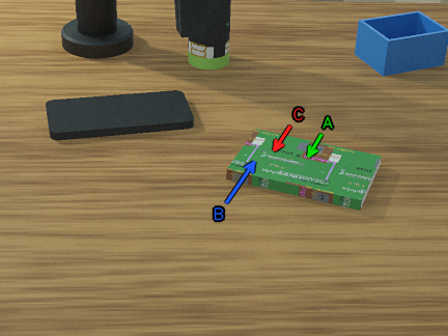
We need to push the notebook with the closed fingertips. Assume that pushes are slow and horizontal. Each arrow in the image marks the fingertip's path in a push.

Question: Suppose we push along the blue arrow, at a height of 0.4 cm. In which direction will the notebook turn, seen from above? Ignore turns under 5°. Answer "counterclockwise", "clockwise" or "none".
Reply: clockwise
